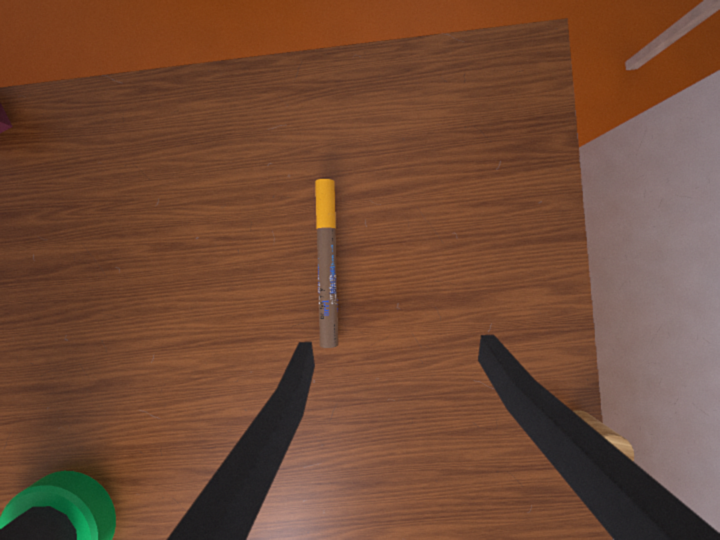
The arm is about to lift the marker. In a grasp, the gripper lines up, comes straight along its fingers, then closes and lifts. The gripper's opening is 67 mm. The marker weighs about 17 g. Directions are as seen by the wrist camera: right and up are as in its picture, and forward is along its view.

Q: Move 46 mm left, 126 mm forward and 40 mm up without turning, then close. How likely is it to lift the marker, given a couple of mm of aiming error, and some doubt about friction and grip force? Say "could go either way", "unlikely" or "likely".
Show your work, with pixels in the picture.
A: Open fingertips: (285, 263) and (362, 260)
Their height above the table: 8 mm
Way in: clear.
The fingers overlap it by 11 mm from their tips.
Width at the pads: 15 mm
Once gripped, the pads press on it head-on.
Weight: about 17 g
Center of mass: (327, 263)
The pads can hold that.
Answer: likely

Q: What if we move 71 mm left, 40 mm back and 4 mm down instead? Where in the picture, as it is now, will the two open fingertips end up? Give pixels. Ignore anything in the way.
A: (21, 416) and (270, 408)

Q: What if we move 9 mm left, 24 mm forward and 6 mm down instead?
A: (303, 351) and (439, 346)
